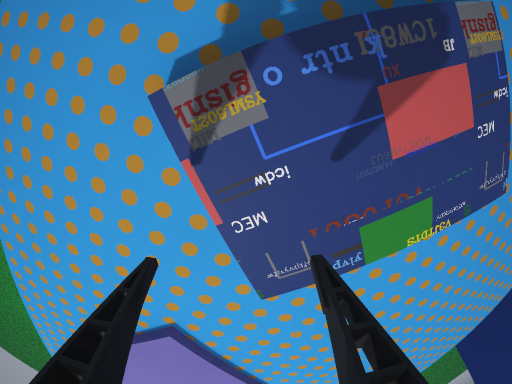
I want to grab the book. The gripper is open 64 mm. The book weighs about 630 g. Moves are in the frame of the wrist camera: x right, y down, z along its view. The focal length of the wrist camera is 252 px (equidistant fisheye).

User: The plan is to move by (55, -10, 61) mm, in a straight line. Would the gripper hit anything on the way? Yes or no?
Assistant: Yes

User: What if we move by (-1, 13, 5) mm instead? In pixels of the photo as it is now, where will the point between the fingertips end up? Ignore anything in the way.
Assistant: (232, 287)

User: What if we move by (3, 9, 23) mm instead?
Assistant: (242, 267)

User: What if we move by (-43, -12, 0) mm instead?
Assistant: (132, 231)

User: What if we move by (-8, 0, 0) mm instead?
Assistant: (213, 262)

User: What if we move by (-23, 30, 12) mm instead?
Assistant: (189, 310)

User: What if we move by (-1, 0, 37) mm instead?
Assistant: (235, 244)
